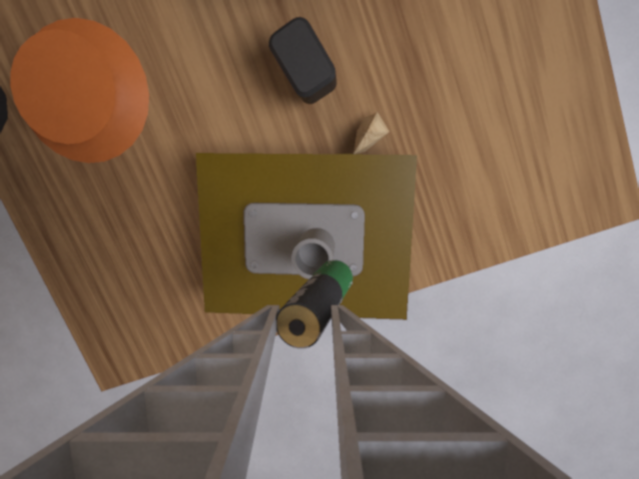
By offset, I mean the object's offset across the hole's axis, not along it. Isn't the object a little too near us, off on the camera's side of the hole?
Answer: Yes
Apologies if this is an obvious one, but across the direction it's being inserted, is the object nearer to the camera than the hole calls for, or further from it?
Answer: nearer
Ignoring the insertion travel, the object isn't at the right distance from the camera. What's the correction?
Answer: Move it farther from the camera.
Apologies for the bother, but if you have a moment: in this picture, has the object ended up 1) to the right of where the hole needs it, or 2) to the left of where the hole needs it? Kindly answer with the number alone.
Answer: 1
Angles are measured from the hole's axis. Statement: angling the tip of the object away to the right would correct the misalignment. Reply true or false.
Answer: false
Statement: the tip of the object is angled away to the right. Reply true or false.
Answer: true
